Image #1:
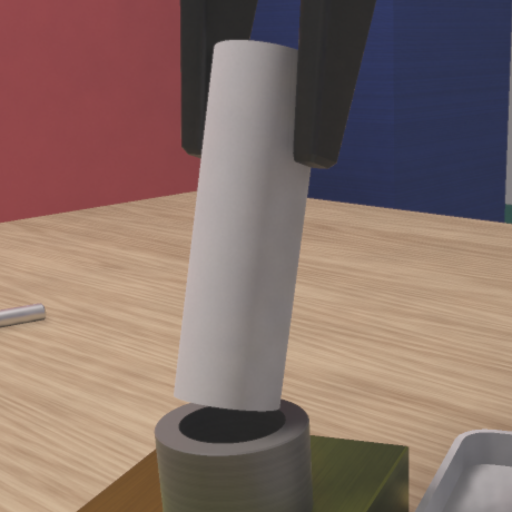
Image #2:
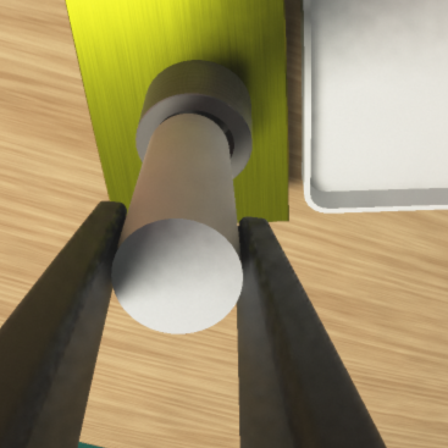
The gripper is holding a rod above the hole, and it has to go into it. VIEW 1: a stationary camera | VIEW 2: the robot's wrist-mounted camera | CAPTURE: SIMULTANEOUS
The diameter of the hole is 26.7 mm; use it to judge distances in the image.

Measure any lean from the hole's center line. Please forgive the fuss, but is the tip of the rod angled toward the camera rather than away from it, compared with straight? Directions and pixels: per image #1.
Yes

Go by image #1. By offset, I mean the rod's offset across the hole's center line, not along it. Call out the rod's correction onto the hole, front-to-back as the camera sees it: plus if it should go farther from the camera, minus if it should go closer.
-1.0 mm

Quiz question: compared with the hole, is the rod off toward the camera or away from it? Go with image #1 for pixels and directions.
Away from it

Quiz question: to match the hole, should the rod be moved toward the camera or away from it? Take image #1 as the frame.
Toward it

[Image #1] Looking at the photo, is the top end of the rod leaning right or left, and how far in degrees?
Right, 11°

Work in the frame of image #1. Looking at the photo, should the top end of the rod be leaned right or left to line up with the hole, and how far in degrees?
Left, 11°

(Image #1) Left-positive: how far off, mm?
0.9 mm
